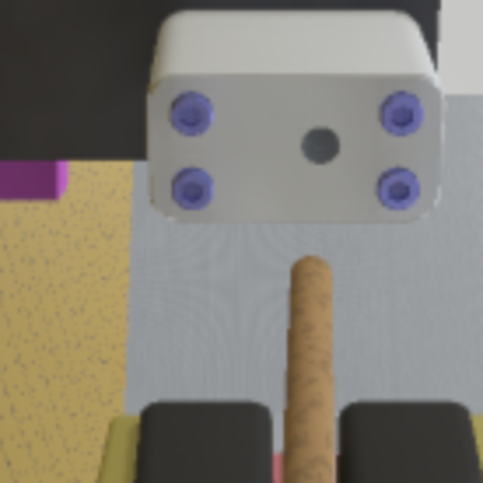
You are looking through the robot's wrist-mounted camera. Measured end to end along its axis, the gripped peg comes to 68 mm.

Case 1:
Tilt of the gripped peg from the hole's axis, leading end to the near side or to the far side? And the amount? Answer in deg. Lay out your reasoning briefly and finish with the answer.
Leading end at (311, 274)
30 mm back along its center line: (308, 422)
If it were straight, that would be at (325, 423)
The difference has a component of 2.4 px to the near side
At about 10.51 px/mm, that's 2.4 / 10.51 = 0.2 mm
Its back end leans asin(0.2 / 30) = 0° that way
Answer: 0 degrees

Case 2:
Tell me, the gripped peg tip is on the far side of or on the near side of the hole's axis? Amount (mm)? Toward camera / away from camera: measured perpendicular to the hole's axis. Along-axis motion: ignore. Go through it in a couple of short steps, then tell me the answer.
Leading end at (311, 274), hole at (320, 145)
Gap along the axis ≈ 39.0 mm
Pushed straight in, it lands at (298, 144)
Its miss has a component of 4.6 px to the near side
Scale that way ≈ 7.66 px/mm
Offset = 4.6 / 7.66 = 0.6 mm
Answer: near side, 0.6 mm

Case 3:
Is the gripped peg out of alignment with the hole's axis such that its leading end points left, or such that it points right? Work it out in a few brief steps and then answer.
Leading end at (311, 274)
30 mm back along its center line: (308, 422)
If it were straight, that would be at (325, 423)
The difference has a component of 16.4 px left
At about 12.06 px/mm, that's 16.4 / 12.06 = 1.4 mm
Its back end leans asin(1.4 / 30) = 3° that way, so its leading end points right
Answer: right

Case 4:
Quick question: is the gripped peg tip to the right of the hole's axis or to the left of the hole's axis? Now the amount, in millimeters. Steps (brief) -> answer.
Leading end at (311, 274), hole at (320, 145)
Gap along the axis ≈ 39.0 mm
Pushed straight in, it lands at (298, 144)
Its miss has a component of 22.1 px left
Scale that way ≈ 8.12 px/mm
Offset = 22.1 / 8.12 = 2.7 mm
Answer: left, 2.7 mm

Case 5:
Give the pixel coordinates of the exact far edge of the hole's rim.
(322, 164)

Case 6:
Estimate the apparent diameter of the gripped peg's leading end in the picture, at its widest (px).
41 px

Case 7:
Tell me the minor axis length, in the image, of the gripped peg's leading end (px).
37 px

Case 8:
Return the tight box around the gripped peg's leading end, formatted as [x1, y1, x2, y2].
[290, 255, 331, 293]

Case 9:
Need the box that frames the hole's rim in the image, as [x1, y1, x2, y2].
[301, 127, 340, 164]

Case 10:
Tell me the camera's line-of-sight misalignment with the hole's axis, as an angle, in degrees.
20 degrees

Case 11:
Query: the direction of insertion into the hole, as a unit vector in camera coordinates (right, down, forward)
[0.00, -0.41, 0.91]

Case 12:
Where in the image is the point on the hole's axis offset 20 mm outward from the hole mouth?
(328, 206)

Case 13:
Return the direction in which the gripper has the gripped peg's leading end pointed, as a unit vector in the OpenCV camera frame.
[0.05, -0.41, 0.91]

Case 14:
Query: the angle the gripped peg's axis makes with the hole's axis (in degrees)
3 degrees
